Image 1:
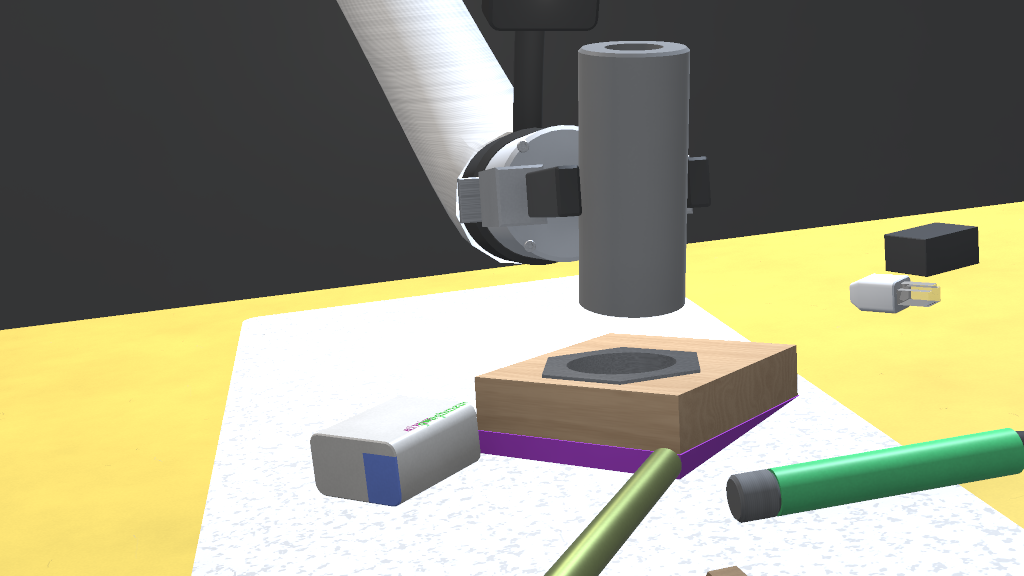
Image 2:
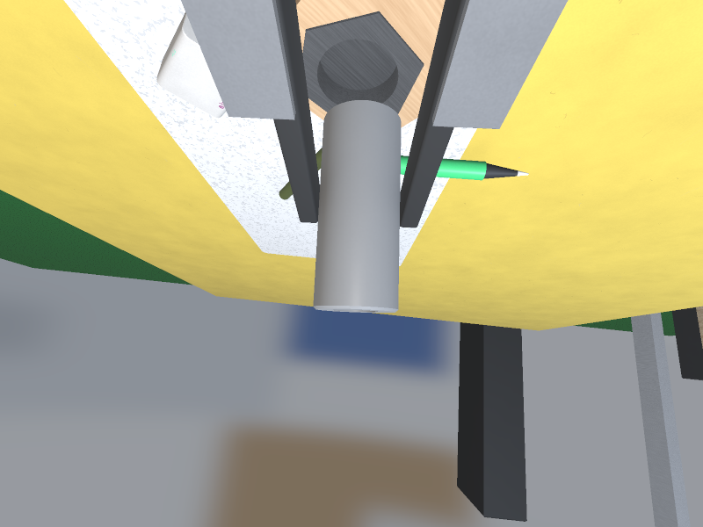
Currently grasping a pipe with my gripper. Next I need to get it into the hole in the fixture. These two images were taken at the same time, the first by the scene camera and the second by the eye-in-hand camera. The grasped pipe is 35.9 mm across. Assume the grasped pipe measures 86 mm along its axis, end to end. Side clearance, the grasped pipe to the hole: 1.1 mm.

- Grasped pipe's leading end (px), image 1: (631, 301)
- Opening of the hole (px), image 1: (621, 363)
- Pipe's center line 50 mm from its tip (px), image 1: (633, 156)
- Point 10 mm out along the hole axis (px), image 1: (620, 334)
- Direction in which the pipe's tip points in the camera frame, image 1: [0.02, 0.96, 0.29]
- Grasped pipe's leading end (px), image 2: (362, 125)
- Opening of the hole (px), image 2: (357, 78)
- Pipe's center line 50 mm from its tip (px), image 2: (358, 229)
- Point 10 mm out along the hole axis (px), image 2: (356, 95)
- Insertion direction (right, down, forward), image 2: [0.05, -0.95, 0.32]
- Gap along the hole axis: 22 mm
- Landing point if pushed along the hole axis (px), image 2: (364, 88)
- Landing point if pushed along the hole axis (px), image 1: (634, 365)
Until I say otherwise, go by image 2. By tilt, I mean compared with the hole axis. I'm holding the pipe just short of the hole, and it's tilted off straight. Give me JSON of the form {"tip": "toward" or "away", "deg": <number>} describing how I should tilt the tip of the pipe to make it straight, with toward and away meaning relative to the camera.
{"tip": "away", "deg": 9}
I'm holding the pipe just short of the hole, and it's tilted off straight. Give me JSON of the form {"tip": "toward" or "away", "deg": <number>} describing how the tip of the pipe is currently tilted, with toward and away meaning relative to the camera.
{"tip": "toward", "deg": 9}
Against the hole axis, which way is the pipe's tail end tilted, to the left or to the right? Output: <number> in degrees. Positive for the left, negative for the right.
-1
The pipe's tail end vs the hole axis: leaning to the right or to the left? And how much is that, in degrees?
Right, 1 degree
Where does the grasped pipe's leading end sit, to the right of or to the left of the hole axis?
Right
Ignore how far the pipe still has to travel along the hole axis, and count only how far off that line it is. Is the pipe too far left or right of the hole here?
right
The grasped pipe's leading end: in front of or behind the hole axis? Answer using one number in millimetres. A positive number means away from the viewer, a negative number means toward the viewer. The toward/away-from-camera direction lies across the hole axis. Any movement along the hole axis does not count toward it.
6
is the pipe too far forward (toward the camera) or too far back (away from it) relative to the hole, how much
too far back, 6 mm
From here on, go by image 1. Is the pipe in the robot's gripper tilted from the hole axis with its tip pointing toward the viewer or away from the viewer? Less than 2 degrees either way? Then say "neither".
Away
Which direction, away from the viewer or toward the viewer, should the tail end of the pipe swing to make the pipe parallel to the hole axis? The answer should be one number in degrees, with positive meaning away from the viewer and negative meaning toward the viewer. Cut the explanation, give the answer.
9
